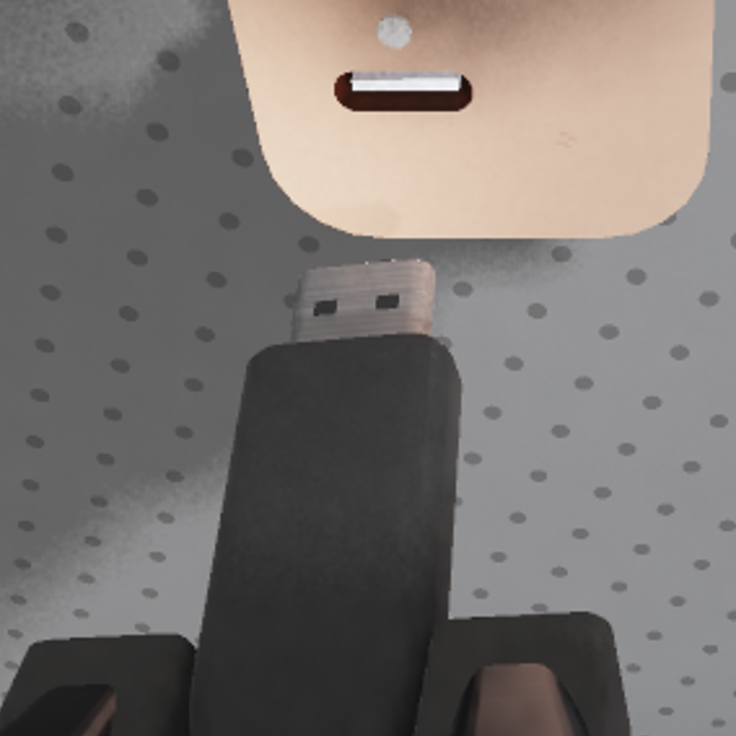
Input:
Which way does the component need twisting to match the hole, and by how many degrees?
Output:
Clockwise, 6.1°
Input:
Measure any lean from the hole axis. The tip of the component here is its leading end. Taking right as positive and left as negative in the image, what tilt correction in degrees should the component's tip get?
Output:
5.3°
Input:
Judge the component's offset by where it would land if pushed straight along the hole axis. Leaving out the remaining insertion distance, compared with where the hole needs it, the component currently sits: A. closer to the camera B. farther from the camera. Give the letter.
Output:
B
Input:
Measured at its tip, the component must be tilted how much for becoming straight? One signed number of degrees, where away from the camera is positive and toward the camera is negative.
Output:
+9.5°
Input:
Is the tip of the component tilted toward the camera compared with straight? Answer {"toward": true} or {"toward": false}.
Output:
{"toward": true}
